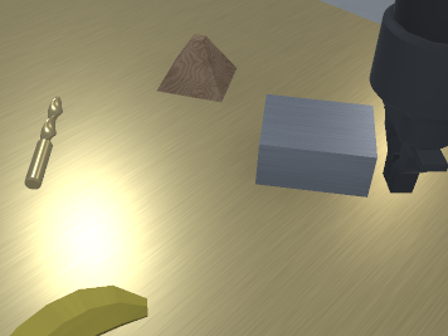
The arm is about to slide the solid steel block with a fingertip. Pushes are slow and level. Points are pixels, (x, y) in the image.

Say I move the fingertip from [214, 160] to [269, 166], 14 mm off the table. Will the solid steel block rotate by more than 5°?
Yes.
